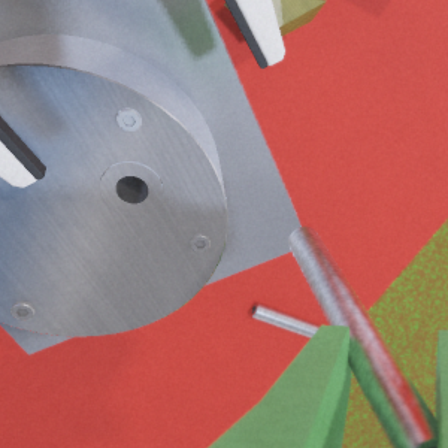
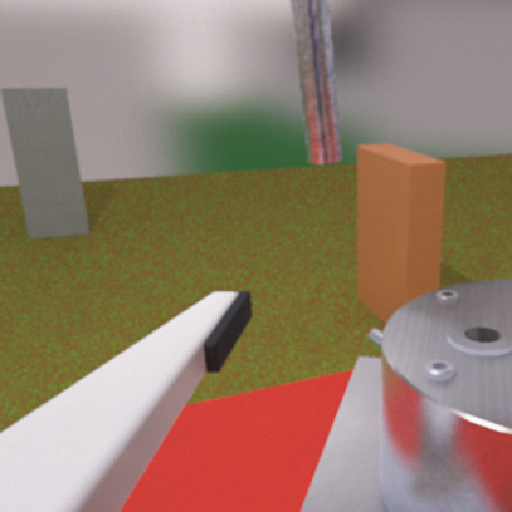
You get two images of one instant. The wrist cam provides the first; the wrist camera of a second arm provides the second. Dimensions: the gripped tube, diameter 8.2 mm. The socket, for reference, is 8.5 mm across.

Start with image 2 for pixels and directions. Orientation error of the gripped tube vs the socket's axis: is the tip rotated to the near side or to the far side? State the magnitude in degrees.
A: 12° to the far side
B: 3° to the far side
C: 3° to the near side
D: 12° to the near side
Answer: B
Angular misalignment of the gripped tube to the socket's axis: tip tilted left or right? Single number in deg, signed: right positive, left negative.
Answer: +4
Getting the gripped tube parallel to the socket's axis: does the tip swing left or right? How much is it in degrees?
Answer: Left, 4°
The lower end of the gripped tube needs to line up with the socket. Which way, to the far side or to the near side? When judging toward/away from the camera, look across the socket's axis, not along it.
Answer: Near side
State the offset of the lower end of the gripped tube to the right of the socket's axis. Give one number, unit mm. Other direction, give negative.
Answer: -38
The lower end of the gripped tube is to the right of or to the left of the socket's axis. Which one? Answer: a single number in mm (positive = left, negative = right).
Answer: +38
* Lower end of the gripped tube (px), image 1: [304, 241]
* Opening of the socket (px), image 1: [132, 190]
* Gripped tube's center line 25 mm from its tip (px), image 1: [328, 283]
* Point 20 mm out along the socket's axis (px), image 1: [128, 220]
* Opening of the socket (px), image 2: [482, 334]
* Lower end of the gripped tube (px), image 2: [325, 160]
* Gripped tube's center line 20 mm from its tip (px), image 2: [316, 72]
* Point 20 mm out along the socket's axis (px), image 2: [489, 252]
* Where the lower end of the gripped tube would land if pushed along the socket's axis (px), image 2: [328, 299]
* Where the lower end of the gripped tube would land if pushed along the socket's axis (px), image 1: [283, 187]
